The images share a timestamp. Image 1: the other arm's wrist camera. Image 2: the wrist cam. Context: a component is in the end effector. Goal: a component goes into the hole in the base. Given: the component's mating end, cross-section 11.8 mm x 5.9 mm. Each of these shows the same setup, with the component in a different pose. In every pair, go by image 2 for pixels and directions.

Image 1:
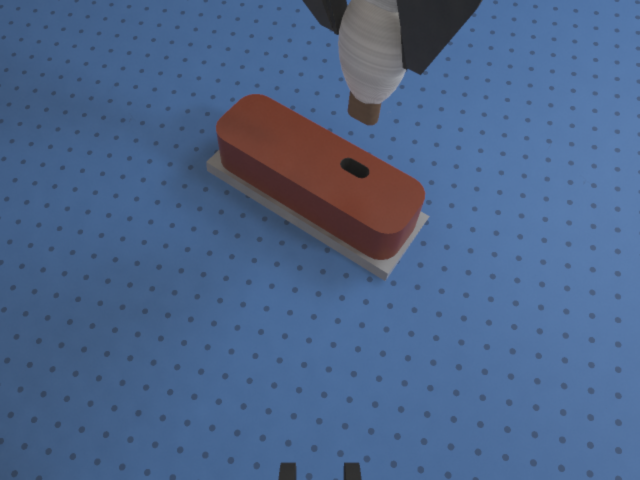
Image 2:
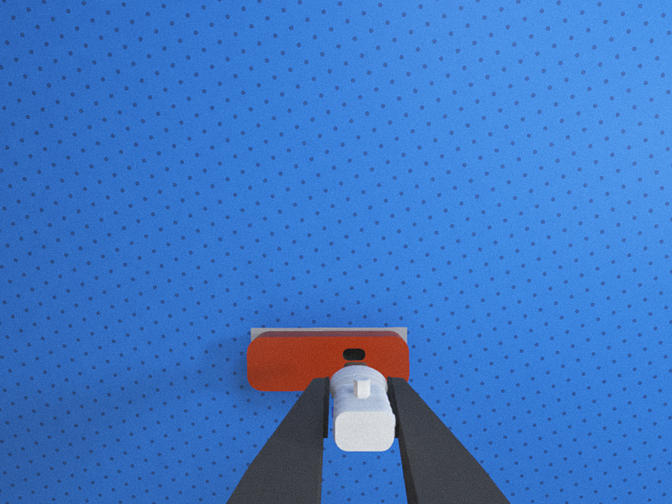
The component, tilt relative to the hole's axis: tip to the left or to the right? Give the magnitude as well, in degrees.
0 deg
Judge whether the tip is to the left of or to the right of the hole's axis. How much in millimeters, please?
0.0 mm
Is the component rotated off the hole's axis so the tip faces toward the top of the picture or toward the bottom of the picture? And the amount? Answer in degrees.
0 deg
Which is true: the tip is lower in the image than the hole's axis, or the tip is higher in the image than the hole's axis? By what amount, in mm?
0.0 mm
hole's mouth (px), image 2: (354, 354)
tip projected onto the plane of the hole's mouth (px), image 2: (354, 354)

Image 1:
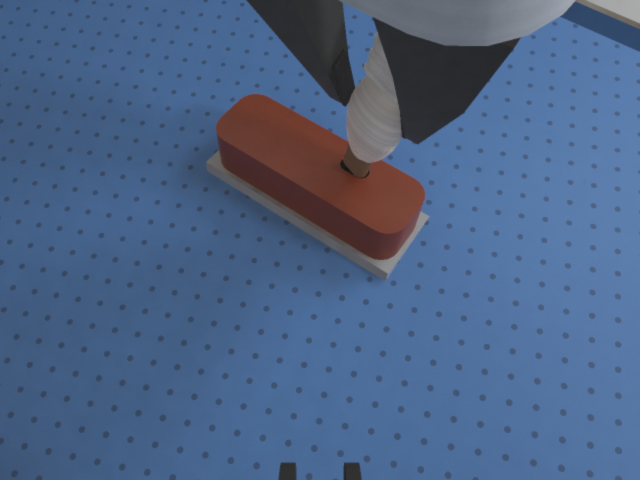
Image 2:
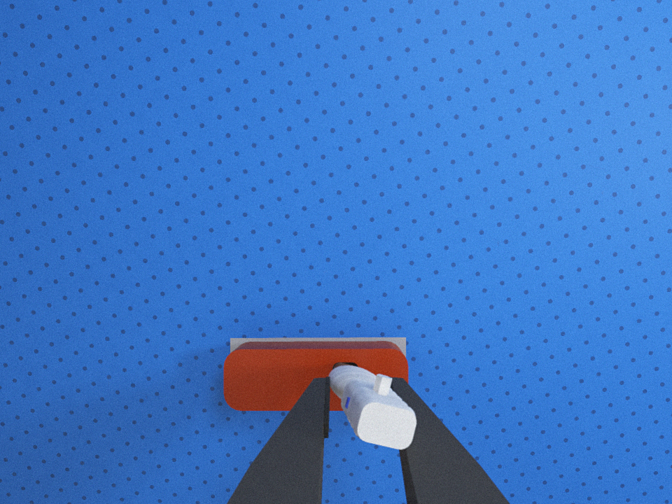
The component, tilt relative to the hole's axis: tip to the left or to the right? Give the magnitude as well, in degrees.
left, 9 deg
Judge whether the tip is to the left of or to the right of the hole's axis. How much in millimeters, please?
0.0 mm
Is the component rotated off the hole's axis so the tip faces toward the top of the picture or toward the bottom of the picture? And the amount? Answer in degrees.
down, 2 deg
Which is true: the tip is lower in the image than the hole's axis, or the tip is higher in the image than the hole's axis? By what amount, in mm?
lower, 0.1 mm
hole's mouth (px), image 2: (345, 369)
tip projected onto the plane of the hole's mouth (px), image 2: (345, 369)

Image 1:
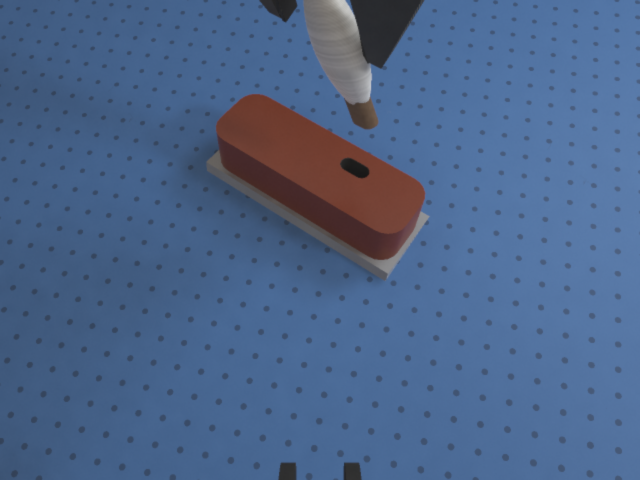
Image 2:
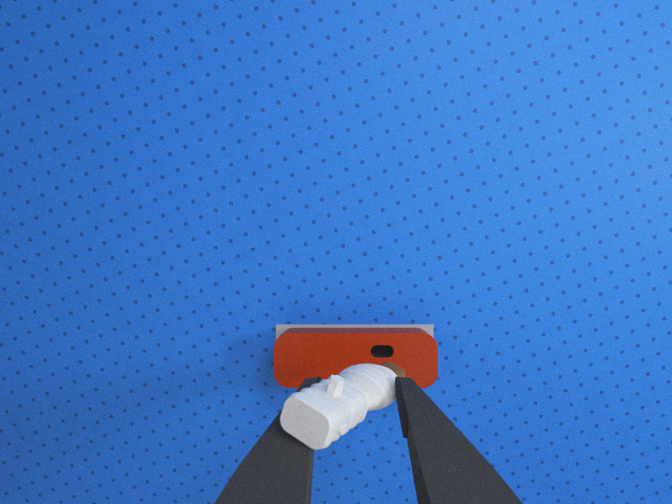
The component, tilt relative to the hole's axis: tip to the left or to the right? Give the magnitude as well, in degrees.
right, 28 deg
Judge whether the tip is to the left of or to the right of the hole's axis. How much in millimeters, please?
right, 2.9 mm
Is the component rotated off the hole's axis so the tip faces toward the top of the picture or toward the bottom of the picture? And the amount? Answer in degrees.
0 deg
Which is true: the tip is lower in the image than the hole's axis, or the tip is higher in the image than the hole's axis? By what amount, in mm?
lower, 2.6 mm
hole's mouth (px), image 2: (382, 351)
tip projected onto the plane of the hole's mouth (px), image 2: (387, 356)

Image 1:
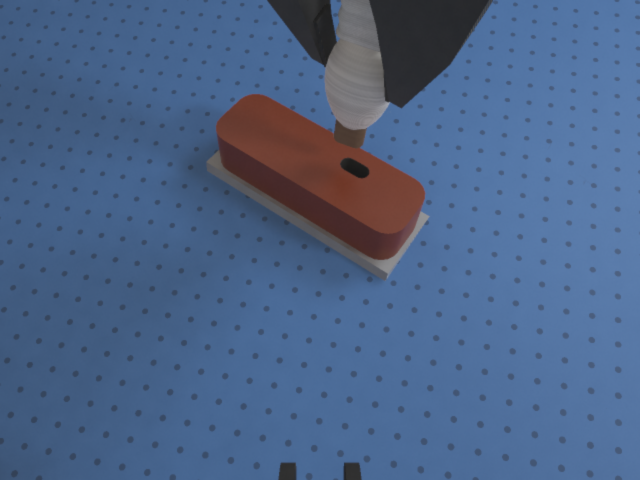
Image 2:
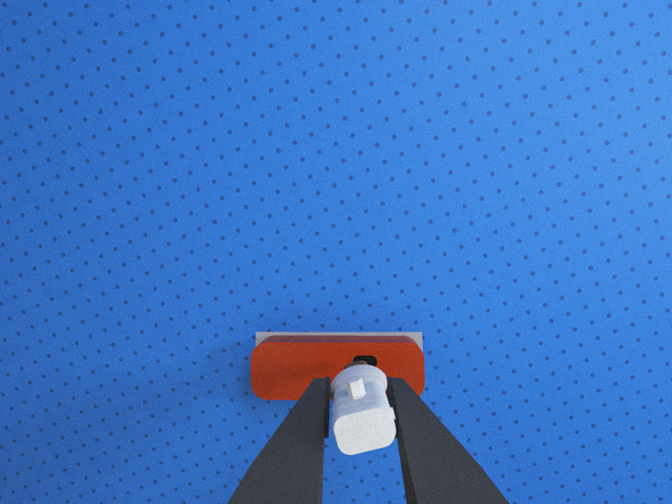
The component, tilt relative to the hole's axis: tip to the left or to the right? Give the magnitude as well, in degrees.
left, 2 deg
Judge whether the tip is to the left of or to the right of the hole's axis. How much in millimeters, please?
left, 4.6 mm
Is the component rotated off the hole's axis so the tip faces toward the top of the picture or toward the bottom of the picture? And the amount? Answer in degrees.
down, 1 deg
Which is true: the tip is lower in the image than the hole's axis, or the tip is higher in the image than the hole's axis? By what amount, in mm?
higher, 0.3 mm
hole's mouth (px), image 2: (364, 361)
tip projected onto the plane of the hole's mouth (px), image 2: (355, 361)

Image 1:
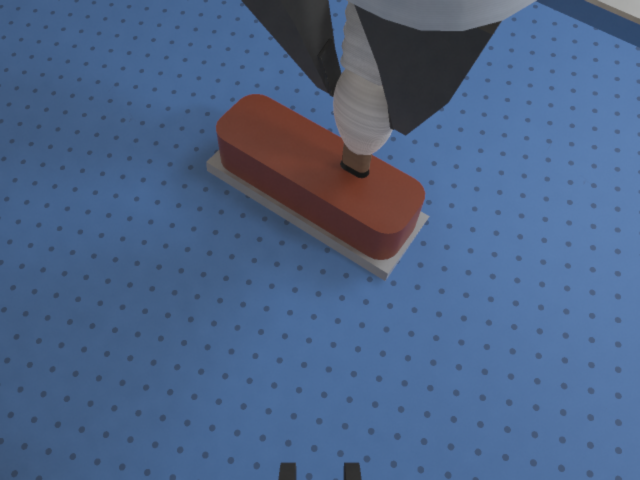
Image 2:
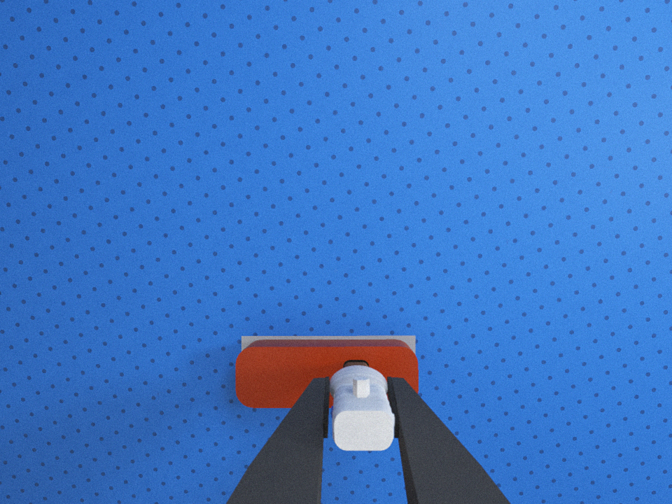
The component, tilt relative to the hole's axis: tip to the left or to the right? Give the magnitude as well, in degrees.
0 deg
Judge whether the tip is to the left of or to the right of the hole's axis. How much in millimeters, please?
0.0 mm
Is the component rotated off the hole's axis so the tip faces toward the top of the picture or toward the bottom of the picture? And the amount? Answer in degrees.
0 deg
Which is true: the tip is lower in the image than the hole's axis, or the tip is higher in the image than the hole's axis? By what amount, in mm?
higher, 0.1 mm
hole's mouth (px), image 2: (356, 366)
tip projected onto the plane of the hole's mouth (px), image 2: (355, 366)
